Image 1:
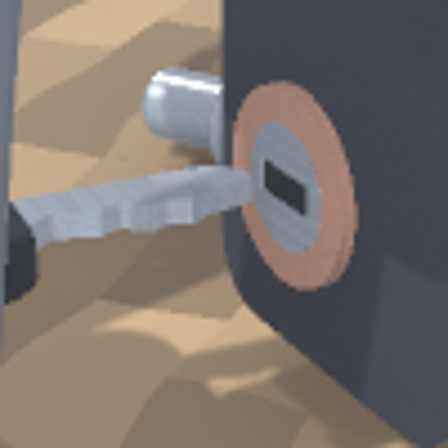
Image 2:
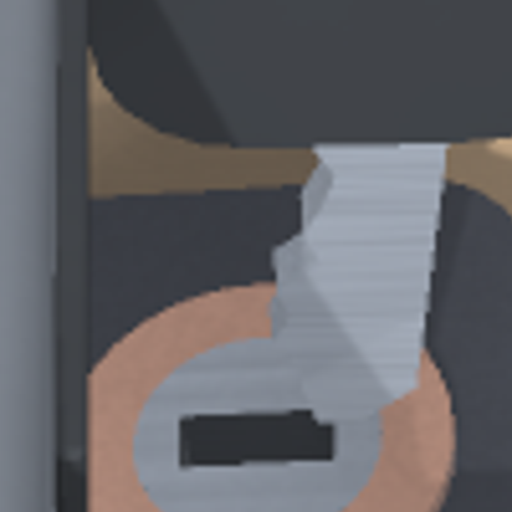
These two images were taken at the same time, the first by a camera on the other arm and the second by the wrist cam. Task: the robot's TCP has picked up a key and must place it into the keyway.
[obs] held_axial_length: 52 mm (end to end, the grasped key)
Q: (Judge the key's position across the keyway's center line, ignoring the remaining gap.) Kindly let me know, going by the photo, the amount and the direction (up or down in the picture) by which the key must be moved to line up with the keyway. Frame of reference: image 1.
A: Down, 1 mm
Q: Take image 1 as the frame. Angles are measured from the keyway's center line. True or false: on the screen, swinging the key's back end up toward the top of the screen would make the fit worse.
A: True
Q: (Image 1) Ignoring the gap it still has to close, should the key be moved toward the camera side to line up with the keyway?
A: Yes
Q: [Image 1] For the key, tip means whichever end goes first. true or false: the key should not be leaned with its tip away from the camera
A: false
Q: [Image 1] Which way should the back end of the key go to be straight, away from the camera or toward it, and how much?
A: Toward the camera, 8 degrees.
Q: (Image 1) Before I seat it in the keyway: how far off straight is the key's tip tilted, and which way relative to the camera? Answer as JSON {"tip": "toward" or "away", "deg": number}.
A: {"tip": "toward", "deg": 8}
